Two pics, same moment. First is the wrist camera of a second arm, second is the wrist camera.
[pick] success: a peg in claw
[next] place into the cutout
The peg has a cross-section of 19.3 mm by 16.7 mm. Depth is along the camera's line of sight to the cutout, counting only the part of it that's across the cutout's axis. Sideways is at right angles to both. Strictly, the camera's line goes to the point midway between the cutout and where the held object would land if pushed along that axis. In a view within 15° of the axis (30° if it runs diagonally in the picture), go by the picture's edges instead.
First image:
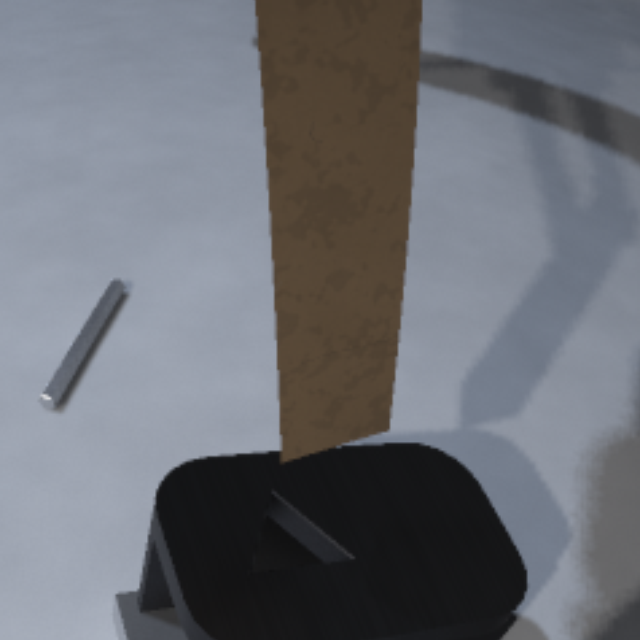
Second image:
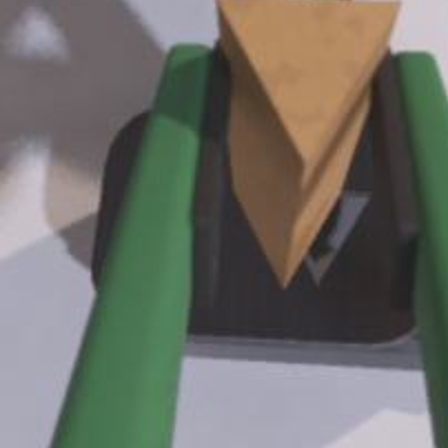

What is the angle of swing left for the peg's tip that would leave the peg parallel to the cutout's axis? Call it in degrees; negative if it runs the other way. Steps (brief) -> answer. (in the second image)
Tip at (285, 223)
50 mm back along its center line: (293, 165)
If it were straight, that would be at (199, 159)
The difference has a component of 90.0 px right
At about 6.73 px/mm, that's 90.0 / 6.73 = 13.4 mm
Its back end leans asin(13.4 / 50) = 16° that way, so its tip points left
Answer: -16

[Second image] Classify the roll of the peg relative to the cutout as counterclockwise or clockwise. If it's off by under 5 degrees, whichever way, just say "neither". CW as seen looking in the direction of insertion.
neither

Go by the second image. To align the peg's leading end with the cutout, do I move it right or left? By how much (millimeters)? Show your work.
Tip at (285, 223), cutout at (321, 220)
Gap along the axis ≈ 24.9 mm
Pushed straight in, it lands at (316, 246)
Its miss has a component of 5.1 px left
Scale that way ≈ 4.91 px/mm
Offset = 5.1 / 4.91 = 1.0 mm
Answer: right, 1.0 mm

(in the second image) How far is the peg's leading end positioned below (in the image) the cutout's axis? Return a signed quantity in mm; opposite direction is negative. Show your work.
Tip at (285, 223), cutout at (321, 220)
Gap along the axis ≈ 24.9 mm
Pushed straight in, it lands at (316, 246)
Its miss has a component of 26.3 px down in the image
Scale that way ≈ 5.22 px/mm
Offset = 26.3 / 5.22 = 5.0 mm
Answer: +5.0

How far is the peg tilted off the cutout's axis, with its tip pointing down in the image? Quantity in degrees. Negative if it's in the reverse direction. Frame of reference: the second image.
-1
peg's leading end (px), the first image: (322, 423)
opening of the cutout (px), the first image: (292, 539)
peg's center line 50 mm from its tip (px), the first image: (324, 156)
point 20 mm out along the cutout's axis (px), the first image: (322, 465)
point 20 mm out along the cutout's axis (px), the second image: (297, 200)
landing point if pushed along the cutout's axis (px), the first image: (287, 518)

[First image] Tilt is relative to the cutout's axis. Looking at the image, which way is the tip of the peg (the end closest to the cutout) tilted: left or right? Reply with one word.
right

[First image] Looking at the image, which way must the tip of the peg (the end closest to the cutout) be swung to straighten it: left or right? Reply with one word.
left

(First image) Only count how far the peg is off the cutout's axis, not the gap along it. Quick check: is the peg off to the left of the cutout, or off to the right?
It's off to the left.

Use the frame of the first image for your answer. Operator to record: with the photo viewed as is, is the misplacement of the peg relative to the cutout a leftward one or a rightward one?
Leftward
